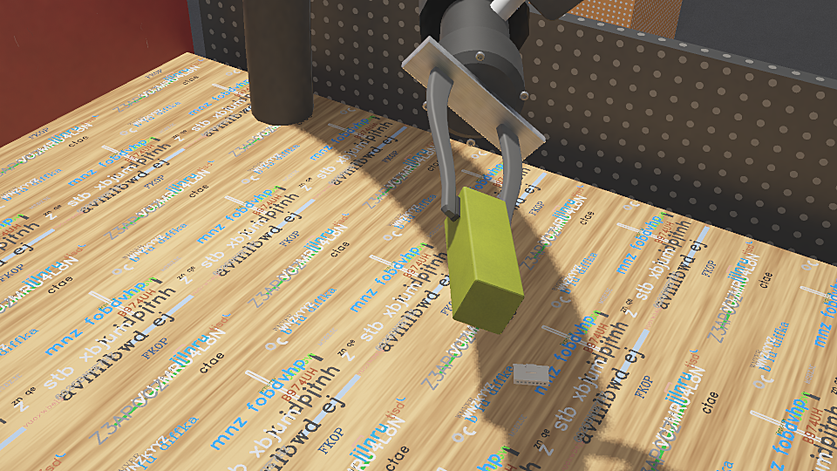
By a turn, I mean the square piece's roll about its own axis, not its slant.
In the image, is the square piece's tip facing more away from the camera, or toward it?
toward
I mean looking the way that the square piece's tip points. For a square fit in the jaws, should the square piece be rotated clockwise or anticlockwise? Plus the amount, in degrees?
anticlockwise, 19 deg
